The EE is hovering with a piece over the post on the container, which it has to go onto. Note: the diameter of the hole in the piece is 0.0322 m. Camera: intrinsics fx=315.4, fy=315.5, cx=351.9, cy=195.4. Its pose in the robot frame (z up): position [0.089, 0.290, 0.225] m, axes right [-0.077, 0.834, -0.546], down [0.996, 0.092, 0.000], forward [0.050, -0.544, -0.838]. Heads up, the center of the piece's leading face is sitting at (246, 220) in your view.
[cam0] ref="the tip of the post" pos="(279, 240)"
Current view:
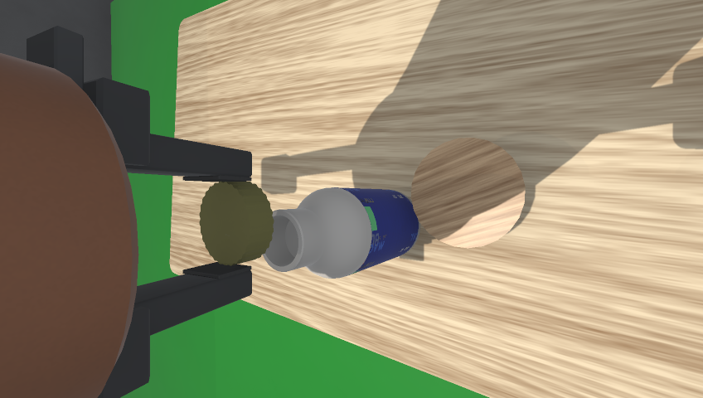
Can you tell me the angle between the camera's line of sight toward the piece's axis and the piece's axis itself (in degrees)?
53

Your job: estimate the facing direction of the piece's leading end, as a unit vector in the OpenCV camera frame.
[0.56, -0.05, 0.82]

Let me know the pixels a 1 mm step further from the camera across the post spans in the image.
1.5

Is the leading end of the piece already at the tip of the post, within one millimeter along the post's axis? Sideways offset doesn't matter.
No

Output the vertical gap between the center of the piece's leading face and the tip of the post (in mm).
15.0

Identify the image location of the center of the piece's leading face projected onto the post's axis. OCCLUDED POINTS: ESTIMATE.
(254, 244)

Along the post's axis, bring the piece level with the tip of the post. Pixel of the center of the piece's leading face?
(272, 218)

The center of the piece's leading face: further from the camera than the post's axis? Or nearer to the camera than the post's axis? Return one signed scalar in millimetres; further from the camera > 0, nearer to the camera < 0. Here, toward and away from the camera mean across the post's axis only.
3.6

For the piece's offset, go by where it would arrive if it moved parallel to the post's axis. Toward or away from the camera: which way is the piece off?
Away from the camera

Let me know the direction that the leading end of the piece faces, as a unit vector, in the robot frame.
[-0.05, 0.02, -1.00]

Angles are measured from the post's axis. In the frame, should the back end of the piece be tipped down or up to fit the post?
up

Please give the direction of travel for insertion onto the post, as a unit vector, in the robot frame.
[0.00, 0.00, -1.00]

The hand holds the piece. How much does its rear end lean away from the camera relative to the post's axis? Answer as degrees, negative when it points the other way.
2

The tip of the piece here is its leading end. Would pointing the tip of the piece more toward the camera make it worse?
Yes
